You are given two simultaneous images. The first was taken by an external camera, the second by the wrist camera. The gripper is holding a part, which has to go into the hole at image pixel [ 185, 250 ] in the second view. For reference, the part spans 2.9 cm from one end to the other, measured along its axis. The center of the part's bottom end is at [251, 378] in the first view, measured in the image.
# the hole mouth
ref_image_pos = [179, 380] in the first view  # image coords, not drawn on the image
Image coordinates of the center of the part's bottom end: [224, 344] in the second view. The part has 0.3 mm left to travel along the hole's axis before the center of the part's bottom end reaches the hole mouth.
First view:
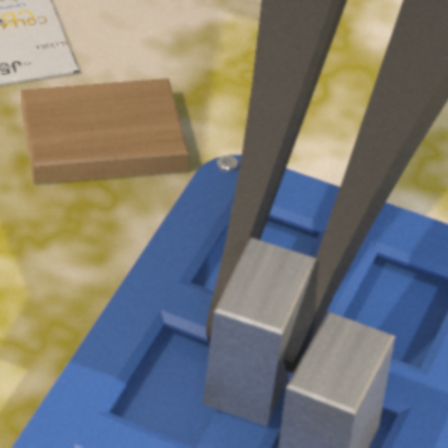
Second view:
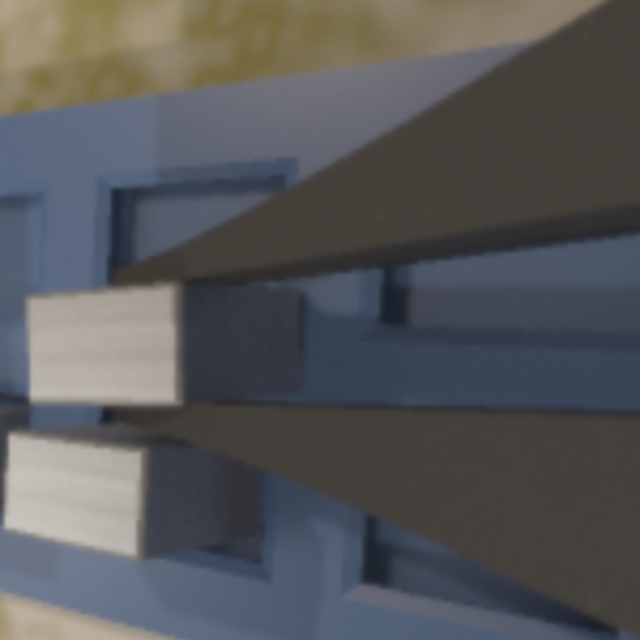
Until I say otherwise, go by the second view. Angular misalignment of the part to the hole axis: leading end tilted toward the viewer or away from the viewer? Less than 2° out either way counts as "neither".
neither
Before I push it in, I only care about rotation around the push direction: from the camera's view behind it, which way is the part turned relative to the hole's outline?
Counterclockwise
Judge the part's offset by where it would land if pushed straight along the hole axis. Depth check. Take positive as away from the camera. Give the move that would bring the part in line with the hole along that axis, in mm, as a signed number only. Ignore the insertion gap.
+7.7
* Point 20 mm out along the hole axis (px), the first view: [184, 313]
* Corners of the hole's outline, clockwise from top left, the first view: [164, 319], [249, 352], [195, 444], [108, 409]
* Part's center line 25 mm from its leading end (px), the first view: [264, 295]
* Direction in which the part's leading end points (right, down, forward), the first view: [0.00, 0.75, 0.66]
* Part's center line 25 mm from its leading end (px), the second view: [115, 346]
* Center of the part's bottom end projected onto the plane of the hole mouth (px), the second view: [225, 344]
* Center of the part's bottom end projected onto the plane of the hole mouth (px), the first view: [251, 379]
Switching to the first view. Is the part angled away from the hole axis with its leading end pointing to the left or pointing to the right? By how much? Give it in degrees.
Left, 1°
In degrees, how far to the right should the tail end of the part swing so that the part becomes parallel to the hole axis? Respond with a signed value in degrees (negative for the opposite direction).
-1
